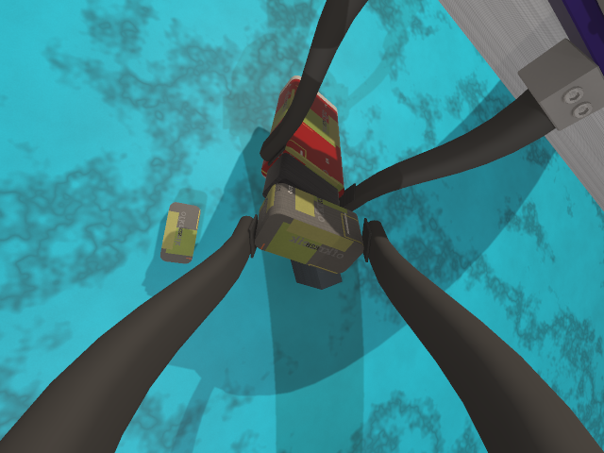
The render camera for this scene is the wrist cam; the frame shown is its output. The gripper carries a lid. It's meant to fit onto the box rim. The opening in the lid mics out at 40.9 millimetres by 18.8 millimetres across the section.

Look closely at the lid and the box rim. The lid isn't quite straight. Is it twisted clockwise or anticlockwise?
anticlockwise
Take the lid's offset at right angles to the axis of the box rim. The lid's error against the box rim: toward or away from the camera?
Toward
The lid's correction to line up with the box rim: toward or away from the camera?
Away
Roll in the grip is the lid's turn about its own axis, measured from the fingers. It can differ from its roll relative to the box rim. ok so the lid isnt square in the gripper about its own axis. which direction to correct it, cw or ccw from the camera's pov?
ccw
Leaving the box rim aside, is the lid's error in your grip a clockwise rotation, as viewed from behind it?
Yes
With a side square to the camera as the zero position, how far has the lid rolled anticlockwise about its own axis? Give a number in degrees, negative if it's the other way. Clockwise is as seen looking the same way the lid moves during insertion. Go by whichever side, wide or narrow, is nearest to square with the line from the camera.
-30
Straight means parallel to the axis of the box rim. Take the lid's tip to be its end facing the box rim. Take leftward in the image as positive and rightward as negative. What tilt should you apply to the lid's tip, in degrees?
-3°
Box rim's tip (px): (302, 204)
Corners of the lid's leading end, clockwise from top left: (275, 179), (361, 215), (336, 244), (256, 214)
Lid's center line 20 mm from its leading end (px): (310, 245)
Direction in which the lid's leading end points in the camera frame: [-0.01, -0.69, 0.73]
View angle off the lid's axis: 41°
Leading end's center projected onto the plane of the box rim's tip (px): (309, 195)
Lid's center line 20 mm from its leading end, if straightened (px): (307, 246)
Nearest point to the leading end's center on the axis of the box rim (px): (300, 223)
